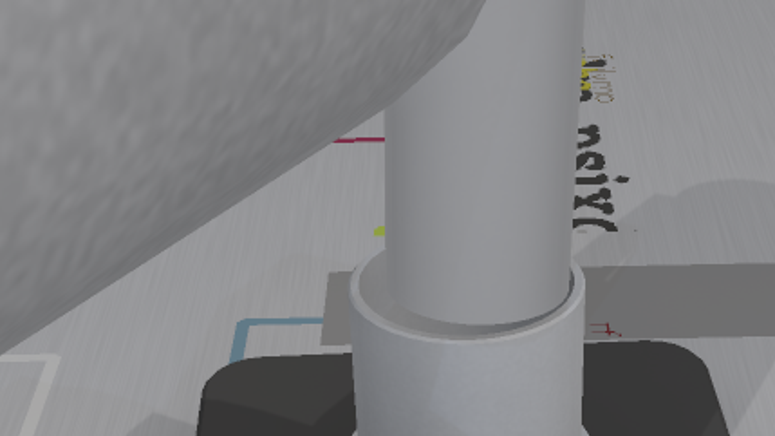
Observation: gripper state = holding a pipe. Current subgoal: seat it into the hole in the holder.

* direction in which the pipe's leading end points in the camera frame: [-0.02, 0.84, 0.54]
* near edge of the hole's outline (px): (467, 335)

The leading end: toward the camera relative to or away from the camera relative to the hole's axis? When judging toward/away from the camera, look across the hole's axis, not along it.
toward

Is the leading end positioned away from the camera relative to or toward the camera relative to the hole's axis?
toward
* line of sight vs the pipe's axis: 65.0 degrees

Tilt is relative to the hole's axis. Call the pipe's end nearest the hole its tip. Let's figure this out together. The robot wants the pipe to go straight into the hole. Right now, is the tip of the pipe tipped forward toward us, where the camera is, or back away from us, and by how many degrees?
Forward toward us, 4.0 degrees.

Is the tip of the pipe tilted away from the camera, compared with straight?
No
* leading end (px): (477, 283)
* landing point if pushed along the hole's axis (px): (477, 308)
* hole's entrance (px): (466, 280)
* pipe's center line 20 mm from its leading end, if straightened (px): (475, 141)
